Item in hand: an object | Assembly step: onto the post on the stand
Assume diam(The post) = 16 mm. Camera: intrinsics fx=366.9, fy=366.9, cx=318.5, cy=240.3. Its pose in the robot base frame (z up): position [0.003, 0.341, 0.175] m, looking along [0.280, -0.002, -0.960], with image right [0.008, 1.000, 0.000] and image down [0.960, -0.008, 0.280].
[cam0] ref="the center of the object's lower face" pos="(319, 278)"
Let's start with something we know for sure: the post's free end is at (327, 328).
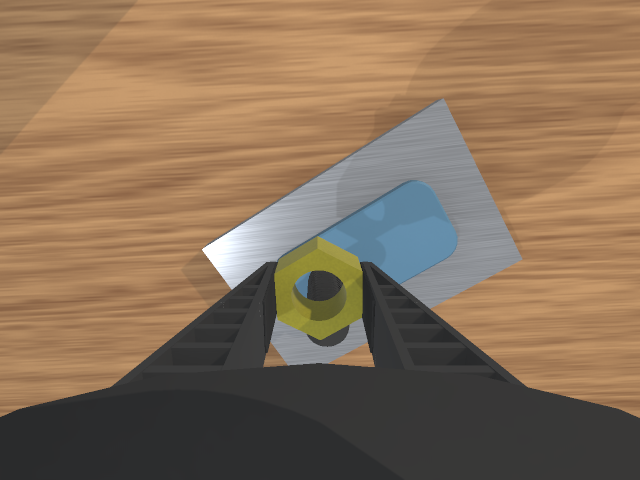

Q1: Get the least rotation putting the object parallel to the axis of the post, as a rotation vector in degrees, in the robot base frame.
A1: [0, 0, 0]
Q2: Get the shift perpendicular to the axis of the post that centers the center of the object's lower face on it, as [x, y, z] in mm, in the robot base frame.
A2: [19.1, 2.7, 0.0]
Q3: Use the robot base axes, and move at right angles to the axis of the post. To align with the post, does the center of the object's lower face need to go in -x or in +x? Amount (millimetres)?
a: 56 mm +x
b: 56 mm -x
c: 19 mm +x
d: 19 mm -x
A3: c
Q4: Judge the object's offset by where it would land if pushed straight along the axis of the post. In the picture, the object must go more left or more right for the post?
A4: More right
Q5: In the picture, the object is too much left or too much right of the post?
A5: Too much left
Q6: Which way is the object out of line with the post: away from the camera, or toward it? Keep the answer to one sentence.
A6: It is out of line toward the camera.
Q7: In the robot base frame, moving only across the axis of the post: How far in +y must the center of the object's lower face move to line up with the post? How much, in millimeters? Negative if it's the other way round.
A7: 3
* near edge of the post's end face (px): (326, 309)
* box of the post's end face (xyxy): [306, 309, 347, 346]
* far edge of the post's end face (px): (327, 346)
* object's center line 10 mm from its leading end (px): (319, 291)
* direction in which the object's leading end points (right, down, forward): [0.00, -0.28, 0.96]
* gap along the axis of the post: 1 mm
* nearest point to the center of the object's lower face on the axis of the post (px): (327, 330)
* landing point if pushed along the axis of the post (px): (319, 277)
